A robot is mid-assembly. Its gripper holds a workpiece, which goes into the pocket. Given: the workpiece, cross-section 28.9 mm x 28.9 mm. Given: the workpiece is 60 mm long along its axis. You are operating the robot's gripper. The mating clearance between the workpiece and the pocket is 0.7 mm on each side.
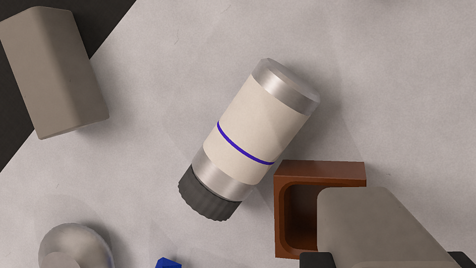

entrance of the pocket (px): x=318, y=220
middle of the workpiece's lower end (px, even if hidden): x=353, y=221
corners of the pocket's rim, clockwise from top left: x=283, y=185, x=355, y=188, x=354, y=256, x=284, y=250
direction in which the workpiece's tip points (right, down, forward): [0.06, -0.19, 0.98]
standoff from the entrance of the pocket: 11.6 mm
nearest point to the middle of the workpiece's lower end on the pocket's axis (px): x=316, y=231
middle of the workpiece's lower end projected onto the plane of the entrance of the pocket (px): x=353, y=210
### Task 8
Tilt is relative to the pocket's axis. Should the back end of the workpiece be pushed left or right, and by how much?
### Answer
Left, 11°
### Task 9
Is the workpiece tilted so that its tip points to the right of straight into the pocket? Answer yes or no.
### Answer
no
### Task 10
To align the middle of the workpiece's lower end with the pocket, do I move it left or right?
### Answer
left
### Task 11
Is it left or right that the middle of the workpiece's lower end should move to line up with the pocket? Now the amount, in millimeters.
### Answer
14.1 mm left
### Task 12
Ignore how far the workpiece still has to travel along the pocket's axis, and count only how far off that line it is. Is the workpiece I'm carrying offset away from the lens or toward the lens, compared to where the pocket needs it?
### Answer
It's offset toward the lens.
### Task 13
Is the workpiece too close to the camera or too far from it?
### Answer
Too close
